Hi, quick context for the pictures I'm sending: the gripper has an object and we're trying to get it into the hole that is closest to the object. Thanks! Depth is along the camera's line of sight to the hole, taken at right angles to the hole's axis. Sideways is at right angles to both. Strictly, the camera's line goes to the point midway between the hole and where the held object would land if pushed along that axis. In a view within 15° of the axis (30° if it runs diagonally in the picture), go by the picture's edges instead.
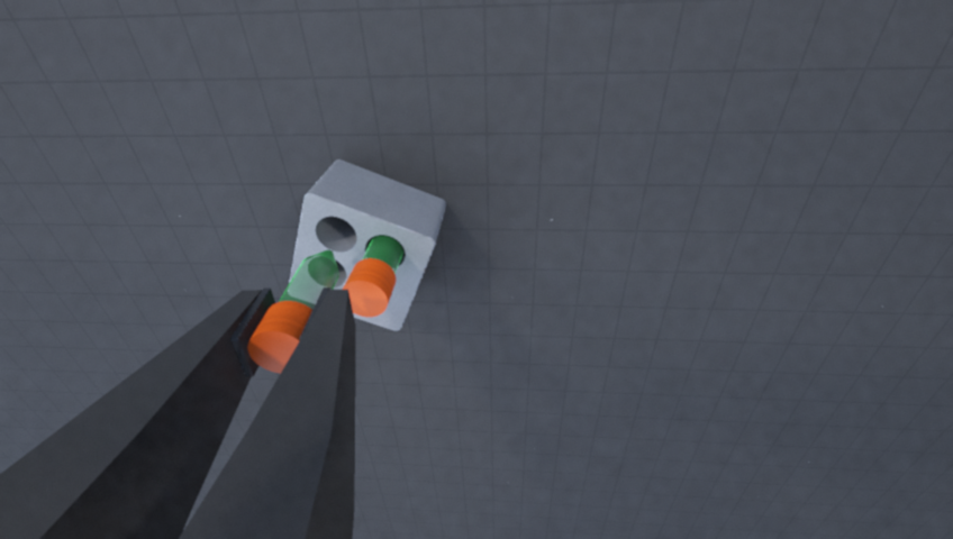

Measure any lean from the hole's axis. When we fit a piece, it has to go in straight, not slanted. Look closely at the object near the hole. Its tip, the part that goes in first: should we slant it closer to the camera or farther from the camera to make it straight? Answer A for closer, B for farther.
A

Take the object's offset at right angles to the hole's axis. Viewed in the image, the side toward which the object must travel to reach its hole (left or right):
Left

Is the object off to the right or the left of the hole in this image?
The right

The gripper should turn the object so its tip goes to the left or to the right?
So the tip goes to the right.

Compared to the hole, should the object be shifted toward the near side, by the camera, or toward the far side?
Toward the near side, 2 mm.
